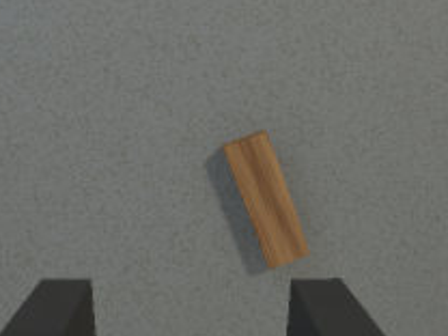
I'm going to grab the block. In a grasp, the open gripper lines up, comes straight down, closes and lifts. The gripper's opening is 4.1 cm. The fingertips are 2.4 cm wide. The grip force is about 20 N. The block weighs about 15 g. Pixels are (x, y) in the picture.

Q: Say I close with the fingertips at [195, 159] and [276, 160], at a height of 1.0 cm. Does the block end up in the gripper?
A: No.
